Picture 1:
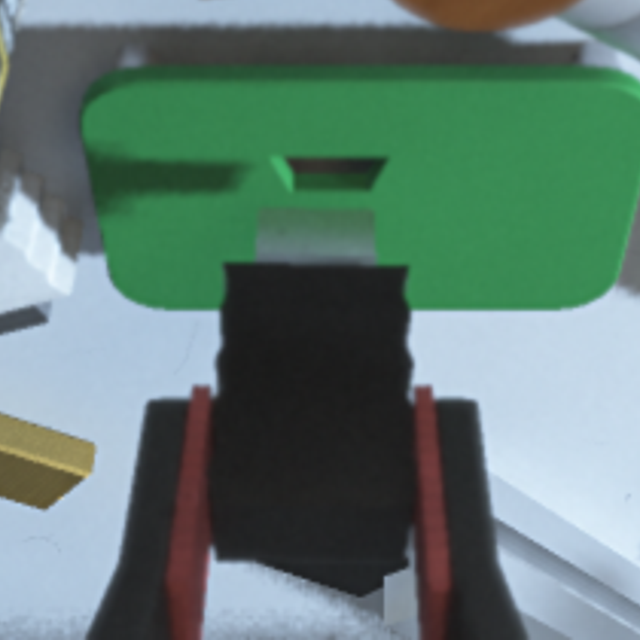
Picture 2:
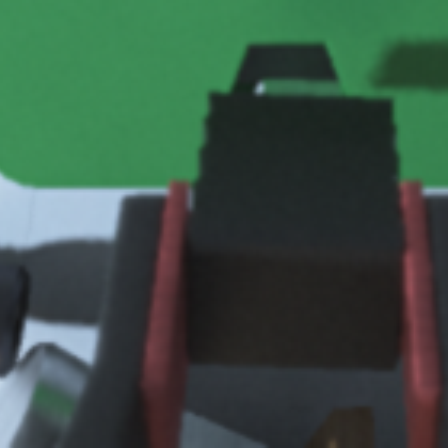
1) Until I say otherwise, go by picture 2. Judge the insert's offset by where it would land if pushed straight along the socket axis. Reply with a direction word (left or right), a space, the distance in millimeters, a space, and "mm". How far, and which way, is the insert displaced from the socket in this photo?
right 1.5 mm
